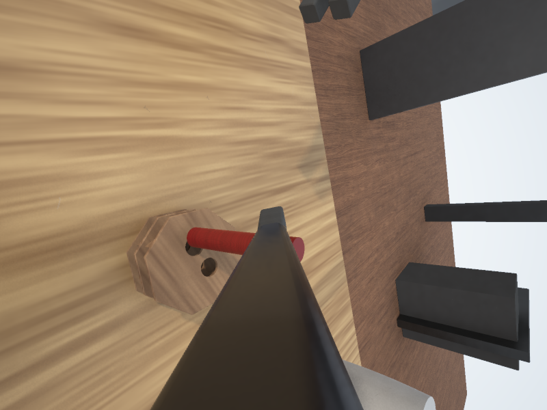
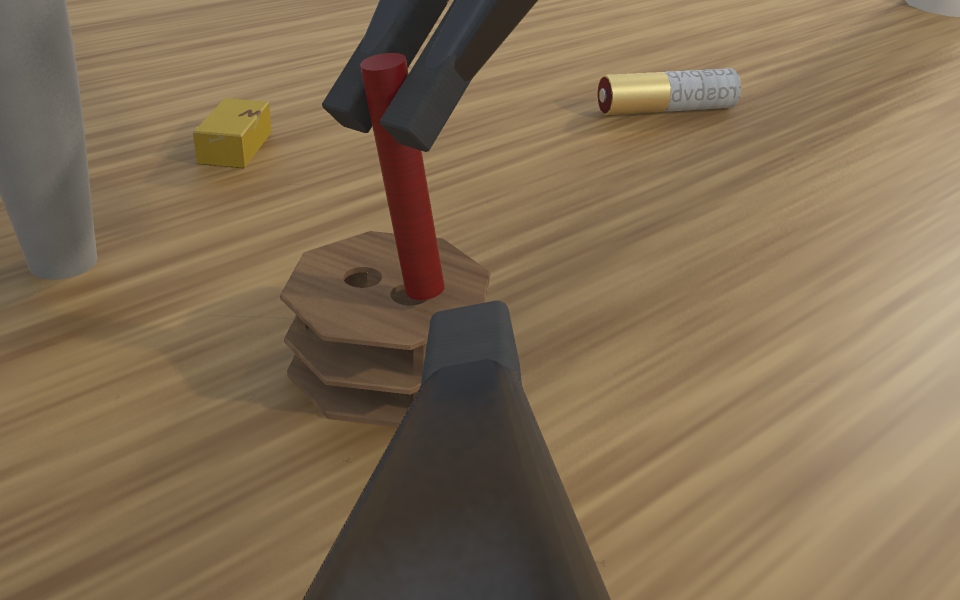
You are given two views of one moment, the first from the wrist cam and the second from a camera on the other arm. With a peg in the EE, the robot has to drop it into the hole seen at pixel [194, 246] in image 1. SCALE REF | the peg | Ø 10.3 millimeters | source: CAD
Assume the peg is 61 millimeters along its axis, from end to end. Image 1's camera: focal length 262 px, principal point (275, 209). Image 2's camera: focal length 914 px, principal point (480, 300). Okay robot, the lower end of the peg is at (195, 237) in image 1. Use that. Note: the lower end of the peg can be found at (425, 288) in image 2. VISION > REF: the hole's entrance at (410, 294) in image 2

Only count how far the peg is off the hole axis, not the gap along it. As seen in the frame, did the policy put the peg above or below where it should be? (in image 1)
Above
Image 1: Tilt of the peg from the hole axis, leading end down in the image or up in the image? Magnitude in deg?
Up, 1 deg
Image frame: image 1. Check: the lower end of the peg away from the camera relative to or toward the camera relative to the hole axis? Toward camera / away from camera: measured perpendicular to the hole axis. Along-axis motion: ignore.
Toward
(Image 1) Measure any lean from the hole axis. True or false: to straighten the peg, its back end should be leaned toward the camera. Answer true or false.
true
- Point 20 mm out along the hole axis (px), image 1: (215, 249)
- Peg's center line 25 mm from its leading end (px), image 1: (229, 241)
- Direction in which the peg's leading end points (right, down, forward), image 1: [-0.82, -0.02, 0.58]
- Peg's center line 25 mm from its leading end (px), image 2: (409, 204)
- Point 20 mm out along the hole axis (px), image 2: (410, 228)
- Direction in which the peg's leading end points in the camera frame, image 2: [0.12, 0.81, 0.57]
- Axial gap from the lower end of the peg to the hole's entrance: 4.4 mm
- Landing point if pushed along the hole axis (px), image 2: (424, 302)
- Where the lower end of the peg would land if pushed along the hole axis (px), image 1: (191, 236)
